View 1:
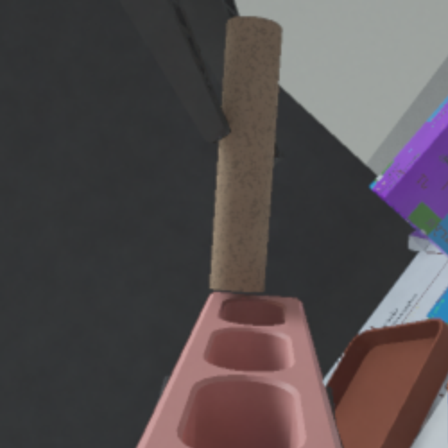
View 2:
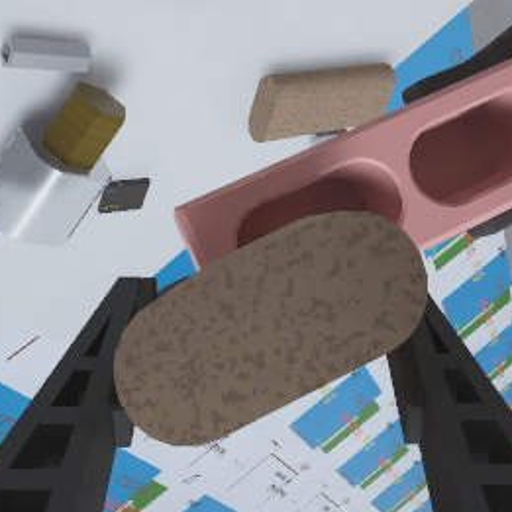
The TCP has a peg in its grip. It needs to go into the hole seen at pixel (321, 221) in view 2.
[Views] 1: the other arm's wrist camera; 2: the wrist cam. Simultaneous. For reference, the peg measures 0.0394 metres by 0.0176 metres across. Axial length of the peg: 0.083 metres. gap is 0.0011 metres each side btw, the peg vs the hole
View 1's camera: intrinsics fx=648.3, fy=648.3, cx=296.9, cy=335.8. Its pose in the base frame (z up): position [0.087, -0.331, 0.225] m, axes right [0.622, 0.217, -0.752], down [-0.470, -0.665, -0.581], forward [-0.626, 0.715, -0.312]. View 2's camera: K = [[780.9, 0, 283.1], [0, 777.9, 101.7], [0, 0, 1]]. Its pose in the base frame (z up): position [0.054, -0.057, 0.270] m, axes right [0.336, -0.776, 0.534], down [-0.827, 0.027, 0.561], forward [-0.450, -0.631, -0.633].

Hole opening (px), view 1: (253, 310)
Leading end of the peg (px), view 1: (237, 289)
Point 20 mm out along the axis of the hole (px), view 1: (258, 248)
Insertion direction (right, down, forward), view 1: [-0.08, 0.97, 0.23]
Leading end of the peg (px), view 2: (270, 277)
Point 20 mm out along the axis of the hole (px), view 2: (340, 216)
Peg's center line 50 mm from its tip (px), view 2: (271, 298)
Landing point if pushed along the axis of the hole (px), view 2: (268, 277)
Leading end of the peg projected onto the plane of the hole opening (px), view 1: (236, 299)
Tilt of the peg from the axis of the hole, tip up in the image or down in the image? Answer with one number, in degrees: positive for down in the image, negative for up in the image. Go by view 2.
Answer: -3
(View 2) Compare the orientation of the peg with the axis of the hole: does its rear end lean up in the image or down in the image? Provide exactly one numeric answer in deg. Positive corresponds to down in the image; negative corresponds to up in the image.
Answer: 3
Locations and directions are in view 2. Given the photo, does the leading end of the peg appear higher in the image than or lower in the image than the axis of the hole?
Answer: Lower
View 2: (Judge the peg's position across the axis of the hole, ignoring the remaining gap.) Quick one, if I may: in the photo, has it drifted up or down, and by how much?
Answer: Down, 12.6 mm
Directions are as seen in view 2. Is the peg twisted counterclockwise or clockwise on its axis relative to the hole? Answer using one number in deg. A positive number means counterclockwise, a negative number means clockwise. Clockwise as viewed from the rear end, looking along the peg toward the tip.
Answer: 1
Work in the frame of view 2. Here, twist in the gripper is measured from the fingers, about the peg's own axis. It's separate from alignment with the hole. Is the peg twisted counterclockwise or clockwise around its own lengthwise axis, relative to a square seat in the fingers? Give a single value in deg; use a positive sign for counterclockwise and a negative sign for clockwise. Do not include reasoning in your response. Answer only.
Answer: 26
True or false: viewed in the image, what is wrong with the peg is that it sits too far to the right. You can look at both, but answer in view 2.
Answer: False
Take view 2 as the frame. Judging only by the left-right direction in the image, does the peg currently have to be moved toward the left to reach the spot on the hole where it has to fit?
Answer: No
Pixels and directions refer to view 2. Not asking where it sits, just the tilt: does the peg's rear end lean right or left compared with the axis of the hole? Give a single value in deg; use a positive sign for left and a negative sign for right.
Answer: 7
